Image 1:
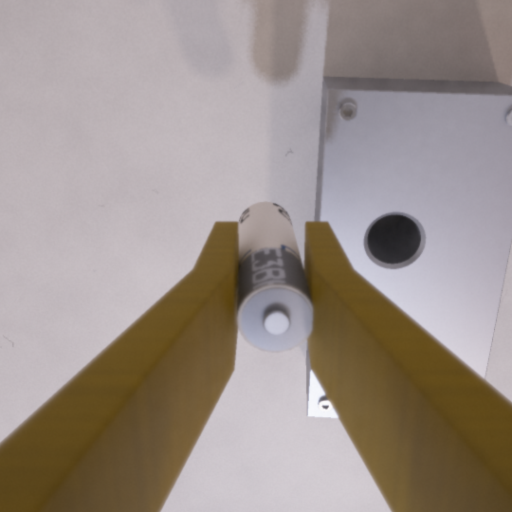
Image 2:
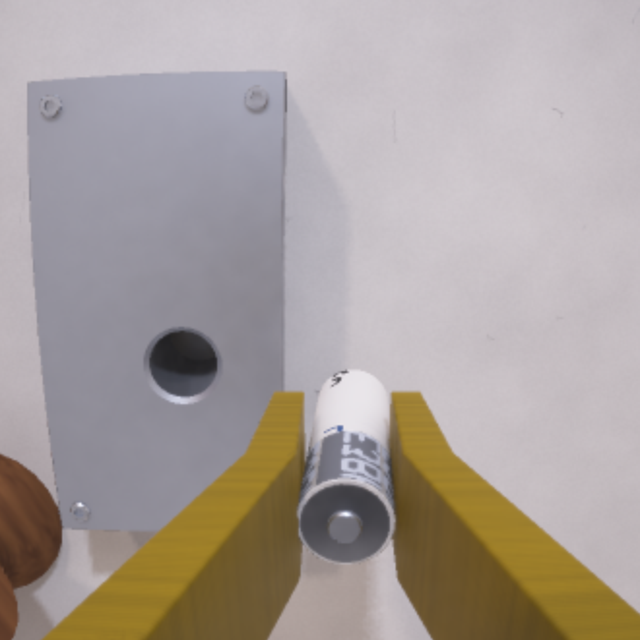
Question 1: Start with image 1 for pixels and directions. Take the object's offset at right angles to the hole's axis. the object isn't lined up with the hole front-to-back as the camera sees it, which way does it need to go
back, away from the camera
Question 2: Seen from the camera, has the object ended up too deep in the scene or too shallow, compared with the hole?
Too shallow
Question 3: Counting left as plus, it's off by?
34 mm
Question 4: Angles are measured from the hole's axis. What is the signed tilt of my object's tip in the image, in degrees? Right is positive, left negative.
-6°
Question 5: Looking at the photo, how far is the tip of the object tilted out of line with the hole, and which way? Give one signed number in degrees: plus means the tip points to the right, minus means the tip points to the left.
-6°
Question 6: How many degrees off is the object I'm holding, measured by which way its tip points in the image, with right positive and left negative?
-6°
